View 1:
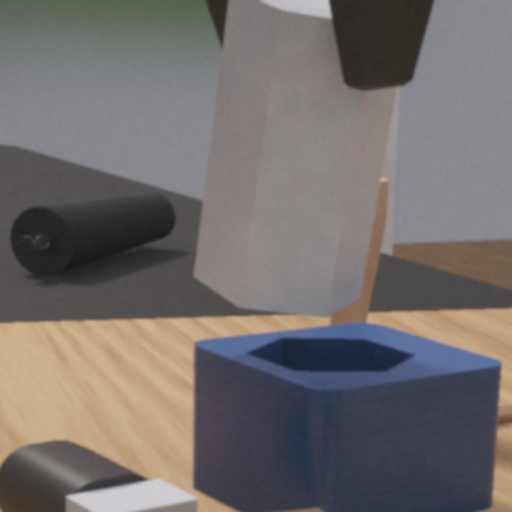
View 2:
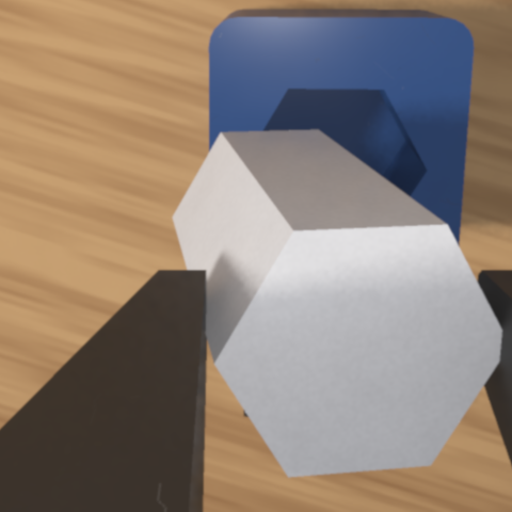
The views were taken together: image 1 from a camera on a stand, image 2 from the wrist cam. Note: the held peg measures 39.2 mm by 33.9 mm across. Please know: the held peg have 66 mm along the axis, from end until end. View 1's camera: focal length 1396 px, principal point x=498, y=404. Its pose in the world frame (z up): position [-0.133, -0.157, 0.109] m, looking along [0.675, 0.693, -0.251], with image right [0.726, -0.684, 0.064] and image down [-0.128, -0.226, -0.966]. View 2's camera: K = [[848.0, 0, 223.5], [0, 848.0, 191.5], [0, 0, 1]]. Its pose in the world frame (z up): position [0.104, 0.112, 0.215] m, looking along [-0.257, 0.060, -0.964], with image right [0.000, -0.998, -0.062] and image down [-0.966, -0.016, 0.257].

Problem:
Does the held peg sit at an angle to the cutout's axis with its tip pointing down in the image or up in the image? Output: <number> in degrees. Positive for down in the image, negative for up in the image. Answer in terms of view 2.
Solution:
0
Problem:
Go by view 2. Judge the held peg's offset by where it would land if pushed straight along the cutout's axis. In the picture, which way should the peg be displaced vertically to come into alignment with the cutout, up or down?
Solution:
Up
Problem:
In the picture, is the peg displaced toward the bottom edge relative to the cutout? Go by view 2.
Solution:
Yes
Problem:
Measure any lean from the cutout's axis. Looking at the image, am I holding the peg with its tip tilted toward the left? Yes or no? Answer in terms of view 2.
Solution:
Yes
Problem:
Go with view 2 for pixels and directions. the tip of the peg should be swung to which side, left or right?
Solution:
right
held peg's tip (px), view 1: x=278, y=286
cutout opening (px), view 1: x=331, y=354
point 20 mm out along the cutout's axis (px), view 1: x=334, y=269
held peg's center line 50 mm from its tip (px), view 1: x=310, y=76
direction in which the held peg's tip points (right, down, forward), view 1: [-0.20, 0.90, 0.38]
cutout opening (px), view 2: x=333, y=169
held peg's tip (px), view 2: x=268, y=213
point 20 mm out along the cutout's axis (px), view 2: x=339, y=193
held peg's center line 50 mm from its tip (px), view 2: x=333, y=307
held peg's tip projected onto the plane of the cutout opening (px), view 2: x=269, y=195
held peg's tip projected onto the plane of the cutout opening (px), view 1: x=276, y=345
